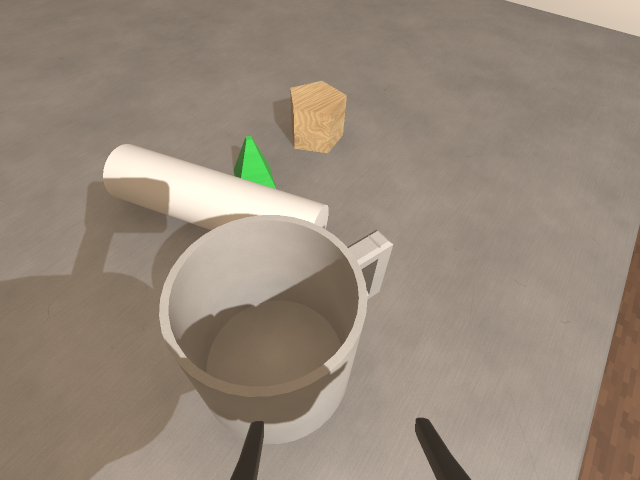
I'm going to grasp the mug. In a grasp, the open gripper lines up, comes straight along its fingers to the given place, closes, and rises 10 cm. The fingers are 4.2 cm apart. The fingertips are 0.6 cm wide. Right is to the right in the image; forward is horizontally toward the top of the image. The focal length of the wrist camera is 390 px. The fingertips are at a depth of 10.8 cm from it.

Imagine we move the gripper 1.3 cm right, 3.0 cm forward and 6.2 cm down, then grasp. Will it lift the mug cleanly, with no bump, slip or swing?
No.

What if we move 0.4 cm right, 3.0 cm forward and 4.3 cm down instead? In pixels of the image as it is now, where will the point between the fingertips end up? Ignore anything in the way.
(339, 373)

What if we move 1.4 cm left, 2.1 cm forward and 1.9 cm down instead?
(293, 373)
